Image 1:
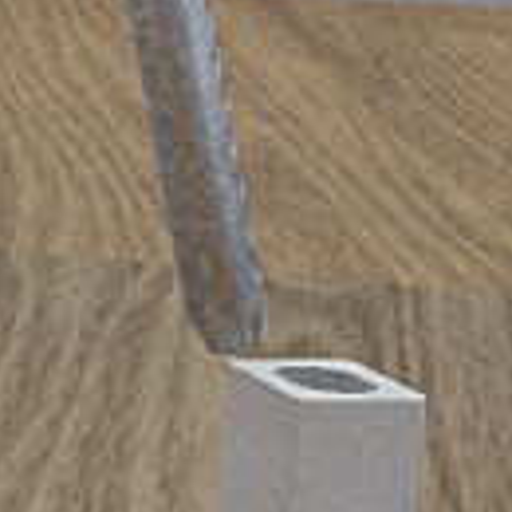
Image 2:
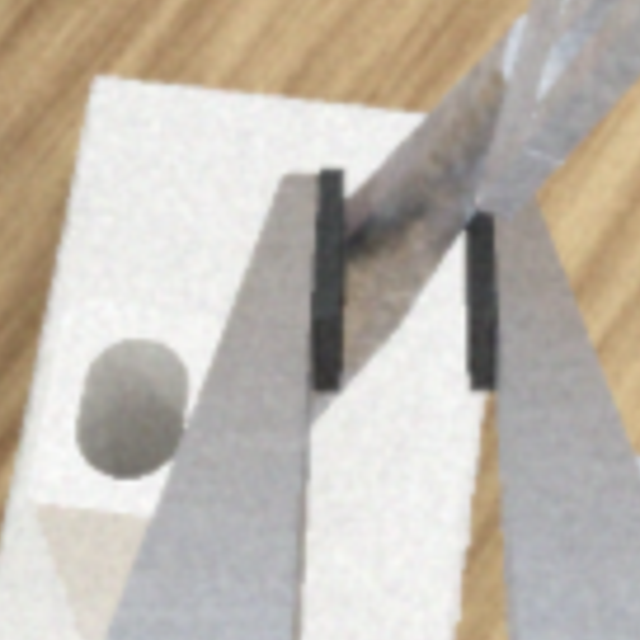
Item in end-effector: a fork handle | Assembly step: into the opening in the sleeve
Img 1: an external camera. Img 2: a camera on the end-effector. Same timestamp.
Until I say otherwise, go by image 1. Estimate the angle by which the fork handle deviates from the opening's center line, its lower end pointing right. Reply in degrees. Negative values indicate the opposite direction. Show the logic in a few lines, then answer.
Lower end at (232, 349)
30 mm back along its center line: (178, 58)
If it were straight, that would be at (258, 54)
The difference has a component of 80.1 px left
At about 10.08 px/mm, that's 80.1 / 10.08 = 7.9 mm
Its back end leans asin(7.9 / 30) = 15° that way, so its lower end points right
Answer: 15

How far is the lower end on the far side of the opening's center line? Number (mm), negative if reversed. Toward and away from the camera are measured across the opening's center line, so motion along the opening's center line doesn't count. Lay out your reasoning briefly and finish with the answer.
Image 1: lower end at (232, 349), opening at (325, 379)
Image 2: lower end at (256, 410), opening at (132, 408)
Let g be the gap along the axis, d the offset away from image 1's camera, and s the offset to the right in image 1
s ≈ -9.6 mm
In image 1 it looks 2.2 mm out along the axis: 0.98 g + 0.2 d = 2.2
In image 2 it looks 9.8 mm across the axis (right is positive): -0.73 d - 0.68 s = 9.8
Solving: g = 3.2 mm, d = -4.5 mm
Answer: -4.5

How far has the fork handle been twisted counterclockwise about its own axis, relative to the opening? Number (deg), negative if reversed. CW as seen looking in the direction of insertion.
-7

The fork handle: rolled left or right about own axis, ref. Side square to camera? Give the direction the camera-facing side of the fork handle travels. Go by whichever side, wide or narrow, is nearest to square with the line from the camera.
right

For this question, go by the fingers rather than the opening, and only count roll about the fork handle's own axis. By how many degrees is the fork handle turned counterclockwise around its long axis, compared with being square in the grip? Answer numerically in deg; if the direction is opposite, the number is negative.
-15
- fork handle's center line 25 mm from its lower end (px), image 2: (312, 338)
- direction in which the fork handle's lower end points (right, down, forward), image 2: [-0.21, 0.29, 0.93]
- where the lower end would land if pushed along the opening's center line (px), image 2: (258, 424)
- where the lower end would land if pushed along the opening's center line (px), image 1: (230, 379)

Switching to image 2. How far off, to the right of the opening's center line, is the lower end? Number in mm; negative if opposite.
10.0

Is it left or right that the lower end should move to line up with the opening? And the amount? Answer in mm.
10.0 mm left
